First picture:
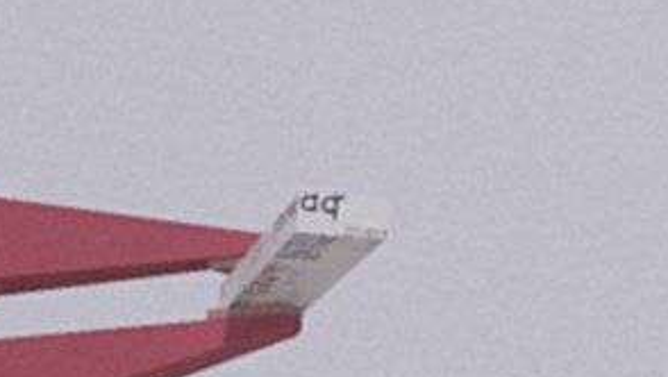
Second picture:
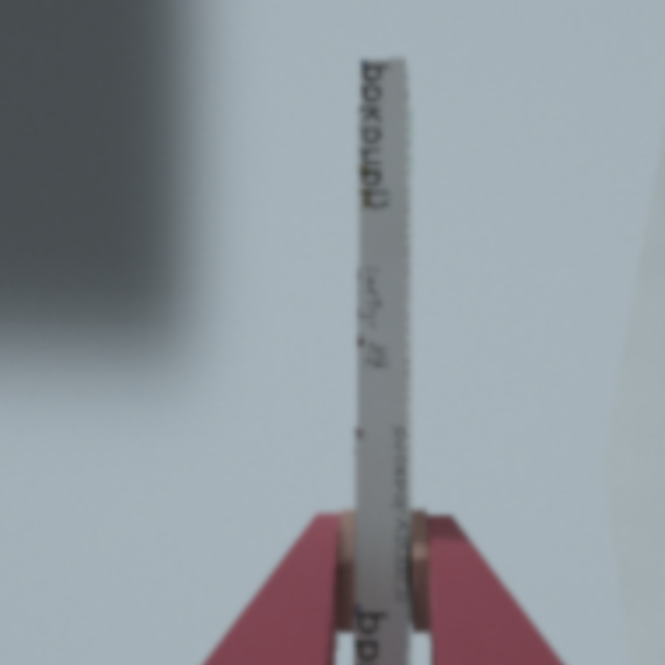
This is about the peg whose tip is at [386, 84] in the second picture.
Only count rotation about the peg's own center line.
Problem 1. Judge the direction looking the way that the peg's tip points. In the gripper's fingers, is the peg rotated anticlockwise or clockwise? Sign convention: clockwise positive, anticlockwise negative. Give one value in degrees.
-3.8

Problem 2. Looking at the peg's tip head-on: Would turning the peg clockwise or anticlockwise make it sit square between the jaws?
anticlockwise

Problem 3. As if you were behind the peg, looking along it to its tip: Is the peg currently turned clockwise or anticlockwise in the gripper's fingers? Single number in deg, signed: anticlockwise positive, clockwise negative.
3.8

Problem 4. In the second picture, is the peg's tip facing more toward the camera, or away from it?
away
